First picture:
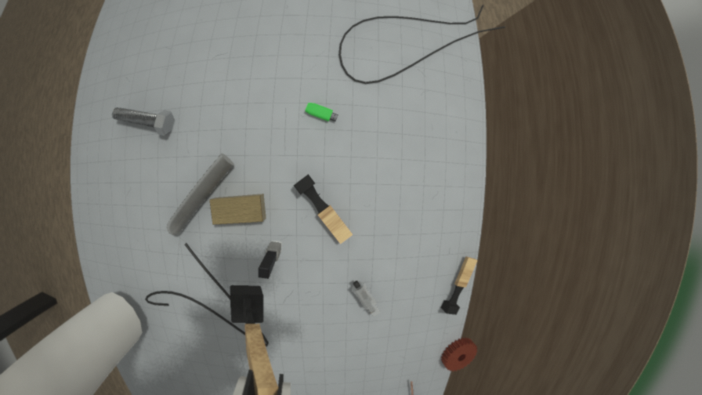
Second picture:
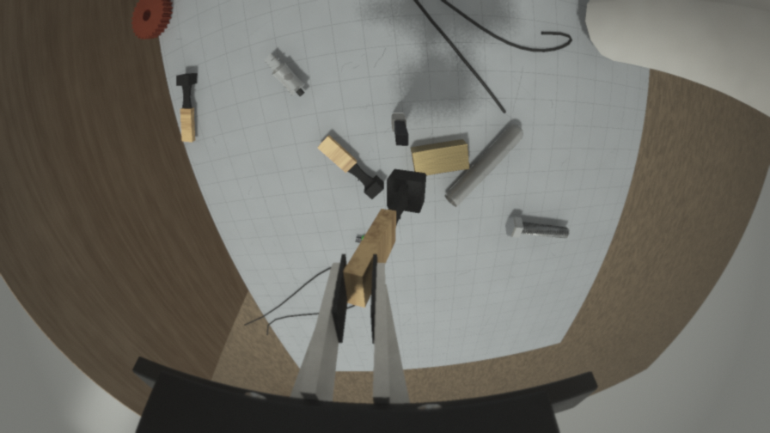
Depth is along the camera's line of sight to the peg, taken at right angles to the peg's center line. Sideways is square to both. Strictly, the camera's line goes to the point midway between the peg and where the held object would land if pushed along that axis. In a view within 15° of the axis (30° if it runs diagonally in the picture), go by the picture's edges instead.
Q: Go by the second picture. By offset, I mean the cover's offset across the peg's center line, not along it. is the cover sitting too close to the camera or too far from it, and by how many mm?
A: too far from the camera, 9 mm
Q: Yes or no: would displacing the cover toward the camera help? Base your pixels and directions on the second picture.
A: Yes
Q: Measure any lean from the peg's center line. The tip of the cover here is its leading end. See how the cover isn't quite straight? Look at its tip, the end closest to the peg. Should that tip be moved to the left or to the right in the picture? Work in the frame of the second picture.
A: Left
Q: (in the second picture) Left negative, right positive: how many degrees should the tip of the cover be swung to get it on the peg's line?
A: -18°
